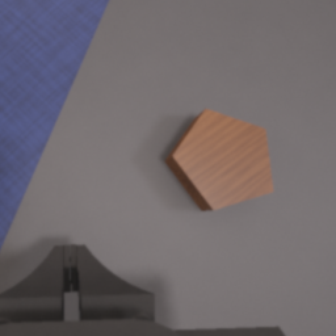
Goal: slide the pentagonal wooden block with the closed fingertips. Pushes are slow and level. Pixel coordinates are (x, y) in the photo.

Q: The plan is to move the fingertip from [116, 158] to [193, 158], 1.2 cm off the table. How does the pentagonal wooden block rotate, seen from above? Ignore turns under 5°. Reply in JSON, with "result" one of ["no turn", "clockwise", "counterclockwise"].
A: {"result": "no turn"}
